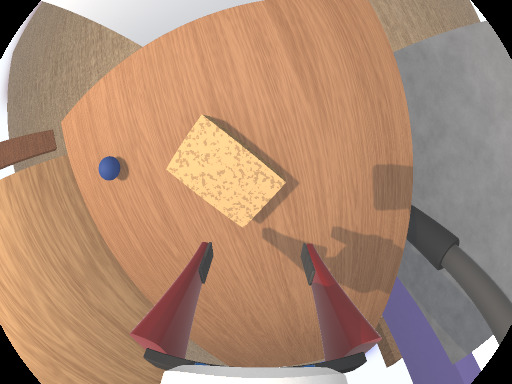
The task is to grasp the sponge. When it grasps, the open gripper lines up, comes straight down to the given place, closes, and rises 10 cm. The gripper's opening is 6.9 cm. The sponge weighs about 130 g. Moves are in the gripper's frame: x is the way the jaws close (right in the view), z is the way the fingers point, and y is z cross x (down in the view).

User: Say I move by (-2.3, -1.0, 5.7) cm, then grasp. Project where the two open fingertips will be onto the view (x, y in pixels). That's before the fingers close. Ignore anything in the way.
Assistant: (203, 205) and (269, 207)

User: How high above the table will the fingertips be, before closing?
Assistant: 1.5 cm

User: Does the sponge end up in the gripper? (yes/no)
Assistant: no

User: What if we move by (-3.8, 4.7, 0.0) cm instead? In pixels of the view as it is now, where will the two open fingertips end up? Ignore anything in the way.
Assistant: (182, 282) and (253, 289)

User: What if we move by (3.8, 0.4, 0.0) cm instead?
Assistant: (261, 254) and (343, 251)

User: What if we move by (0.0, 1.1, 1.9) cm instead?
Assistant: (218, 245) and (295, 246)

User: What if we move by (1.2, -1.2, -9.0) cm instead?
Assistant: (195, 361) and (369, 350)

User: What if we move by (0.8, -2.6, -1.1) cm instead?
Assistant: (216, 229) and (321, 229)

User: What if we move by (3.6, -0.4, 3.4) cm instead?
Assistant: (259, 223) and (330, 223)

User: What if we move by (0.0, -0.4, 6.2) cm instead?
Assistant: (225, 210) and (290, 211)

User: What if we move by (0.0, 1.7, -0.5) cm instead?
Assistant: (214, 268) and (299, 269)
